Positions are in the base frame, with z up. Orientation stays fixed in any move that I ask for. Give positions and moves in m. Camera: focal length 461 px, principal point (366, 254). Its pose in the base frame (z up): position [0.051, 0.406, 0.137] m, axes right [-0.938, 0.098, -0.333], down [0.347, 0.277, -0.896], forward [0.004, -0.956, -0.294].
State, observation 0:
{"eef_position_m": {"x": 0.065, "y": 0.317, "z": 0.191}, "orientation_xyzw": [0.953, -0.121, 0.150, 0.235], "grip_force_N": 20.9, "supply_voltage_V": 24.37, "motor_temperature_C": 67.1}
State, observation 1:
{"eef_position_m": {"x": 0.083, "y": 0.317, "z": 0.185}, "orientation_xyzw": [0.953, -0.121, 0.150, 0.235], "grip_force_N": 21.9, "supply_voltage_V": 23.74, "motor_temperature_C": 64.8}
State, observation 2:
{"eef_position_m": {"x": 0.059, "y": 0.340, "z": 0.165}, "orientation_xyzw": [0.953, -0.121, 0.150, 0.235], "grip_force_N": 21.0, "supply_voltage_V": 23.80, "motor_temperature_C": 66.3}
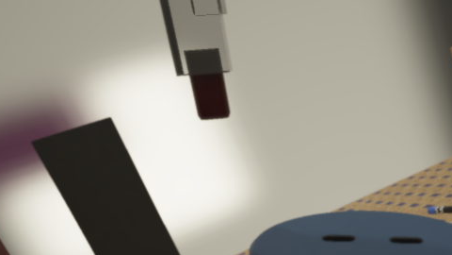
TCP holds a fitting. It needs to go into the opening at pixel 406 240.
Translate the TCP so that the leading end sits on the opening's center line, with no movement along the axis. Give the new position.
{"x": 0.033, "y": 0.344, "z": 0.155}

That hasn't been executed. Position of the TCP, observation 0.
{"x": 0.065, "y": 0.317, "z": 0.191}

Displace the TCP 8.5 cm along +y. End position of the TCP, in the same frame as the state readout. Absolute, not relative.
{"x": 0.059, "y": 0.425, "z": 0.165}
